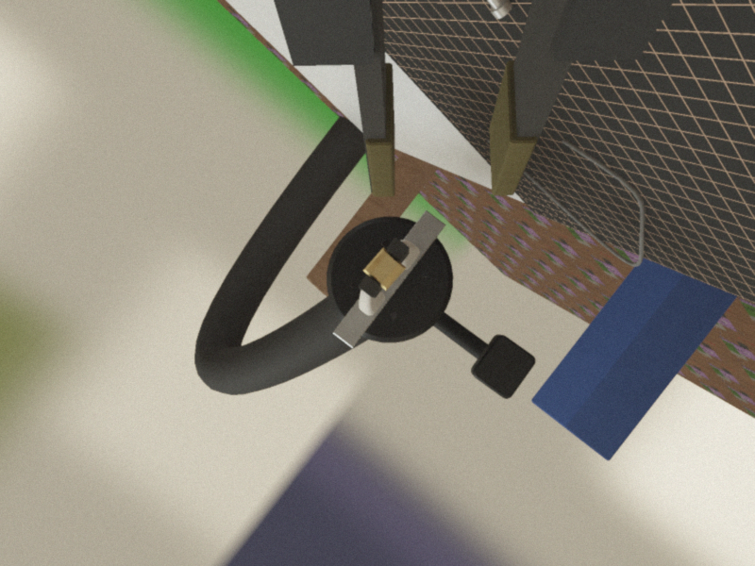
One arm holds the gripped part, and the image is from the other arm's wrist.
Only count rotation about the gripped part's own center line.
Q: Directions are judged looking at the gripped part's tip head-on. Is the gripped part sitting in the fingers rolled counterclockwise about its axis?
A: no
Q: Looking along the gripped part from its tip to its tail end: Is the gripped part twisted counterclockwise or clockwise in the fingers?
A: clockwise
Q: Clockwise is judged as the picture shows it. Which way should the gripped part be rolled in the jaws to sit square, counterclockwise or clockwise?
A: counterclockwise
